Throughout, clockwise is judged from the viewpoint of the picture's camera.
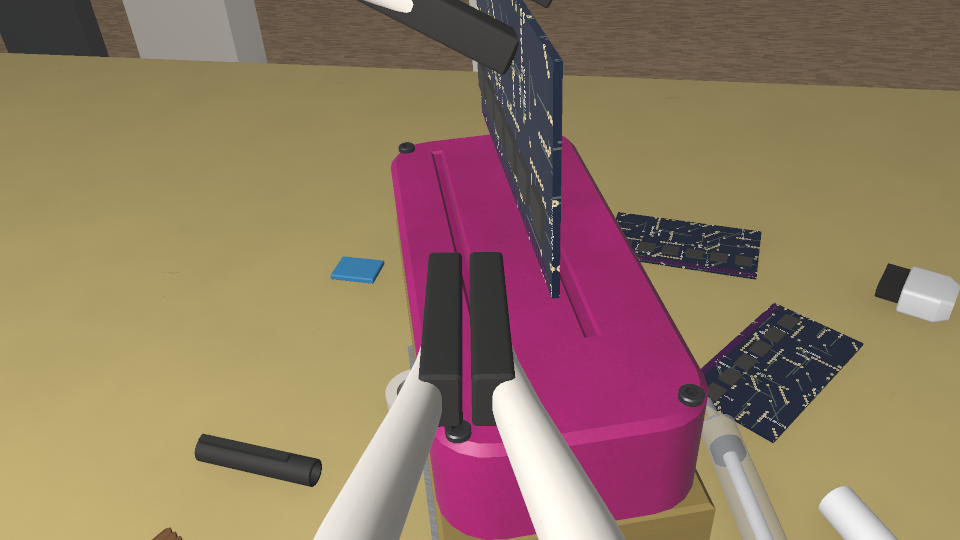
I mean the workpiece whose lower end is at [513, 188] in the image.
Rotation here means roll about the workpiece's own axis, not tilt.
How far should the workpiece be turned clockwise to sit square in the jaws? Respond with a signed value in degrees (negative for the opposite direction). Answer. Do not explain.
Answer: +22
